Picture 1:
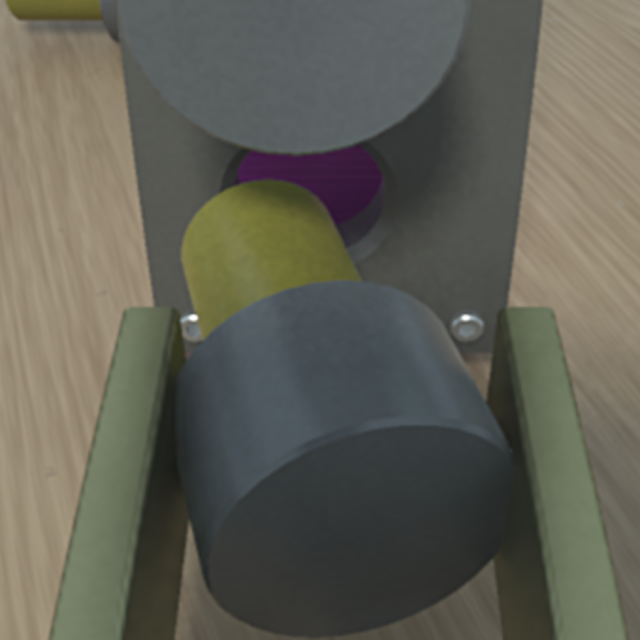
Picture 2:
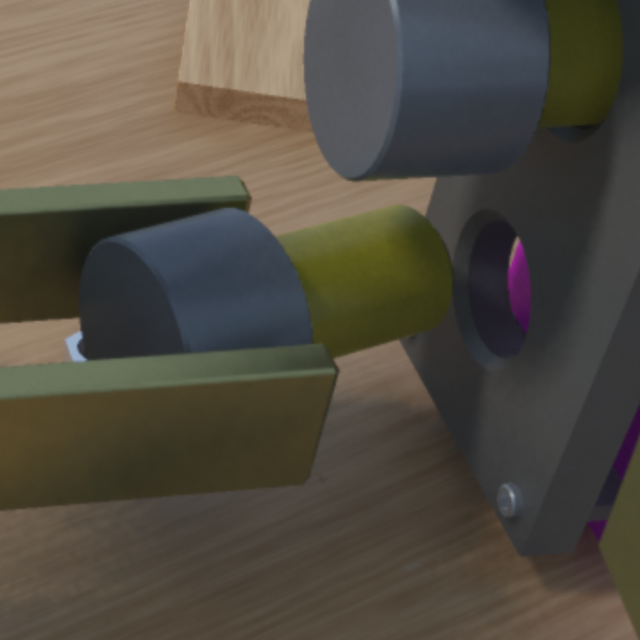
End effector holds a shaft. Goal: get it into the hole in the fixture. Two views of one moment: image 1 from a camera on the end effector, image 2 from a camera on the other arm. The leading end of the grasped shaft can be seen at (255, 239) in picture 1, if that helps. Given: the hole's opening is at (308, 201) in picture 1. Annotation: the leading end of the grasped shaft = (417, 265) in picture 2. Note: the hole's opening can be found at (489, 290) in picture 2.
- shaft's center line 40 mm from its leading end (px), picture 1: (346, 483)
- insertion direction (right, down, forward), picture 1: [0.00, -0.64, 0.77]
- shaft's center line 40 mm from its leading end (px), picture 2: (176, 333)
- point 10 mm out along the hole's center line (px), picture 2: (422, 294)
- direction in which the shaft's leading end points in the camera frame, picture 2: [0.91, -0.24, 0.34]
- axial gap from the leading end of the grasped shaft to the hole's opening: 8.3 mm
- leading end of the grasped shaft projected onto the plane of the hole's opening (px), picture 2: (472, 262)
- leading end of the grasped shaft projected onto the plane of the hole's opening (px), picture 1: (260, 201)

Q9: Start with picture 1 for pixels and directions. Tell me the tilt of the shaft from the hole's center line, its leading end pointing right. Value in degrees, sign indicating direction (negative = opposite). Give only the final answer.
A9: -15

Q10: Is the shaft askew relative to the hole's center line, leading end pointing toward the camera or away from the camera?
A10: away

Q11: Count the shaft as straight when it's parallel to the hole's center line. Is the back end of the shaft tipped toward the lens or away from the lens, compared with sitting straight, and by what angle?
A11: Toward the lens, 2°

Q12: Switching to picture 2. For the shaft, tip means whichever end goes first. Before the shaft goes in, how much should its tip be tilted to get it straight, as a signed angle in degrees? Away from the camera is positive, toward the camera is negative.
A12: -12°

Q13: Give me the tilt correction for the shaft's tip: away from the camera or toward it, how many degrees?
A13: Toward the camera, 12°
